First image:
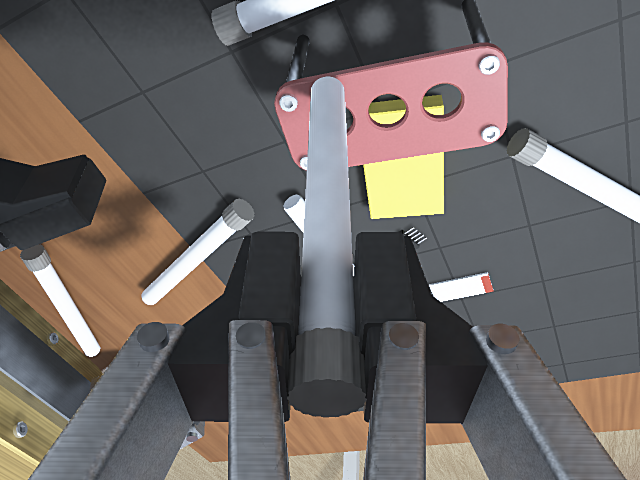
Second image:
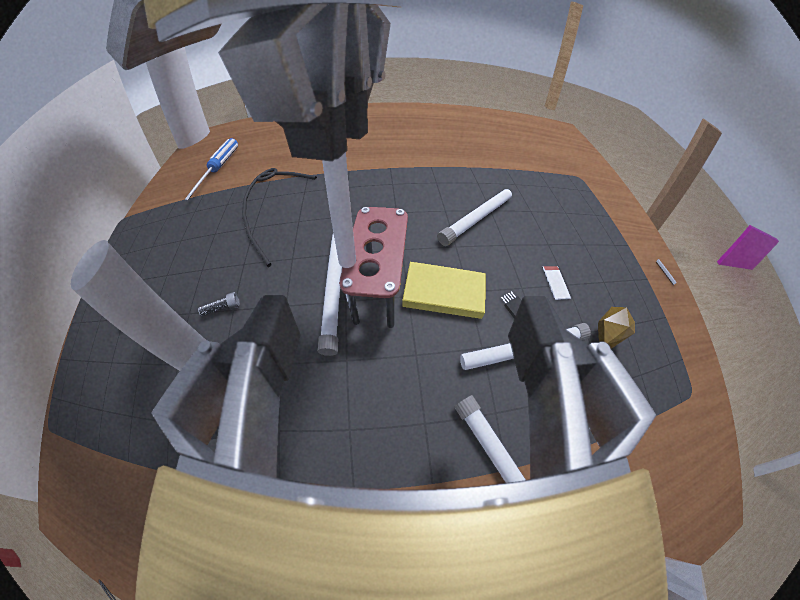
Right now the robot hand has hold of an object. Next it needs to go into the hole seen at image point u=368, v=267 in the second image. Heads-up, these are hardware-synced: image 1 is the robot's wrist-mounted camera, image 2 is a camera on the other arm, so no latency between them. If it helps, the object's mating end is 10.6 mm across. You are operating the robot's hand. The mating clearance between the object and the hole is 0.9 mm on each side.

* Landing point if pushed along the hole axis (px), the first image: (328, 86)
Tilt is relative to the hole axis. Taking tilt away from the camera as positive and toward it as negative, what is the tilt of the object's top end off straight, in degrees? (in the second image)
+3.4°
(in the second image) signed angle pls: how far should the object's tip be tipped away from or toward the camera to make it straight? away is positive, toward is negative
+3.4°
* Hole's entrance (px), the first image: (334, 121)
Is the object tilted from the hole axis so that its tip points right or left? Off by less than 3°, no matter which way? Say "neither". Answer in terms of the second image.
neither
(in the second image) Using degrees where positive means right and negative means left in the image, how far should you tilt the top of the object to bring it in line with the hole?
-1.7°
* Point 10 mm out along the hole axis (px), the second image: (367, 256)
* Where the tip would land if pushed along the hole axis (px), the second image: (348, 264)
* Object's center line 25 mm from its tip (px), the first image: (327, 135)
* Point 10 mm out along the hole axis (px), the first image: (333, 138)
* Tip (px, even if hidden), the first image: (327, 90)
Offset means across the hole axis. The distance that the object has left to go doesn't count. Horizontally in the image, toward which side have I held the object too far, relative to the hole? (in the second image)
The left.
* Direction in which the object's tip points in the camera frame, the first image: [0.01, -0.70, 0.71]
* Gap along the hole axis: 2.7 mm
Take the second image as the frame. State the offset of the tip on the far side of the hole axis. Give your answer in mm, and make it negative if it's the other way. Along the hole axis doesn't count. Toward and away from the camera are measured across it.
4.6
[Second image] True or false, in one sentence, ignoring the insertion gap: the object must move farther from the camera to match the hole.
False, it must not move farther from the camera.
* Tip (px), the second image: (347, 261)
